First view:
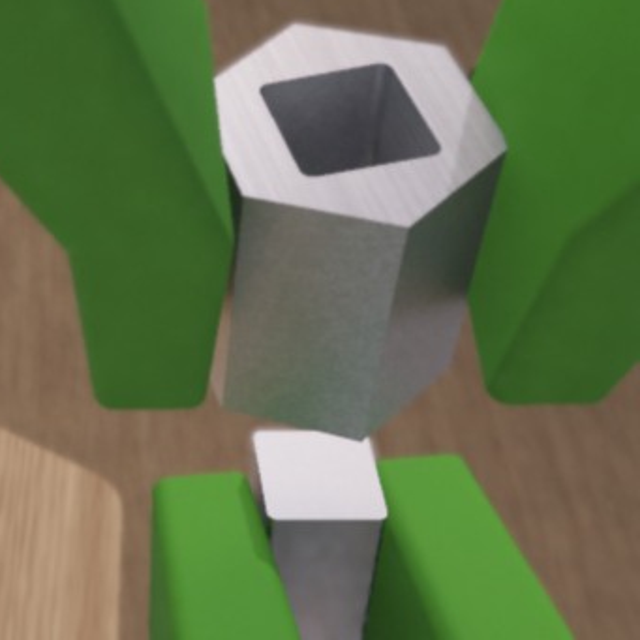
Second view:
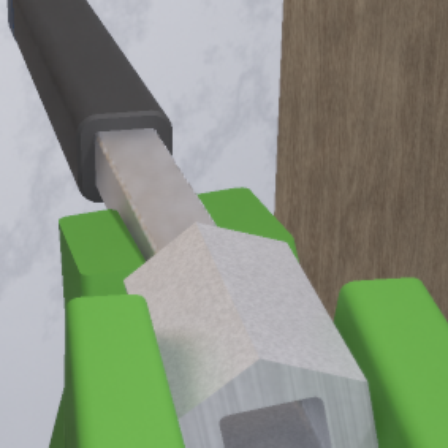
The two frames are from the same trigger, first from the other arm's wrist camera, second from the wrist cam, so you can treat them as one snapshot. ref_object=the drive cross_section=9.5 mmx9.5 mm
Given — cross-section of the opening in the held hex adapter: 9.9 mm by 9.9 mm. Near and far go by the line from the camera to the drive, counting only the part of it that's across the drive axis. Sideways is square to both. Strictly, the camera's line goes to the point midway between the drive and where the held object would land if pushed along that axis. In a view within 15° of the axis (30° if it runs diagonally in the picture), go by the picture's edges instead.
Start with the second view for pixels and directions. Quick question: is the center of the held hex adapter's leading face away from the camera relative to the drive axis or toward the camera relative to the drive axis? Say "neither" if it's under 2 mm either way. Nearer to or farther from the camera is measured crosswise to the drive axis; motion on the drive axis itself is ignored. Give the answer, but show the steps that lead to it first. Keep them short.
The second view: leading end at [212, 298], drive at [194, 284]
The first view: leading end at [311, 338], drive at [318, 473]
Let g be the gap along the axis, d the offset away from the second view's camera, and s the offset to the right in the second view
s ≈ 1.0 mm
In the second view it looks 2.1 mm out along the axis: 0.5 g + 0.87 d - 0.01 s = 2.1
In the first view it looks 10.7 mm out along the axis: 0.66 g - 0.57 d + 0.49 s = 10.7
Solving: g = 11.7 mm, d = -4.3 mm
Answer: Toward
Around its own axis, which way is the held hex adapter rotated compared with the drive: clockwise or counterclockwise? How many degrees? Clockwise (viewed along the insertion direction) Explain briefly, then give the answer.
Across its leading end, its midline runs from [132, 316] to [293, 279]
Matched to the drive, that would run from [130, 303] to [294, 293]
So it's rolled about 12° counterclockwise
Answer: Counterclockwise, 12°
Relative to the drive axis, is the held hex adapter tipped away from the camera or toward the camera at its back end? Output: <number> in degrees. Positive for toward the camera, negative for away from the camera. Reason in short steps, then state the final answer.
If it were straight, the held hex adapter would be seen about 30° from end-on
It's seen about 37° from end-on
Its back end leans 37 - 30 = 7° away from the camera, so its leading end points toward the camera
Answer: -7
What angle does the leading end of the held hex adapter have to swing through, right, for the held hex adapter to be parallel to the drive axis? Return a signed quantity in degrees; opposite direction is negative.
-3
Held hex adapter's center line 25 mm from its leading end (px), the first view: [347, 119]
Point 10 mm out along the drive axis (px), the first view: [329, 392]
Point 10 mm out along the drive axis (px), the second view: [216, 323]
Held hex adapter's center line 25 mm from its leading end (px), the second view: [277, 445]
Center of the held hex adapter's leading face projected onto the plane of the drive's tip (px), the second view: [187, 253]
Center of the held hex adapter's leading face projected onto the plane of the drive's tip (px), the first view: [299, 435]
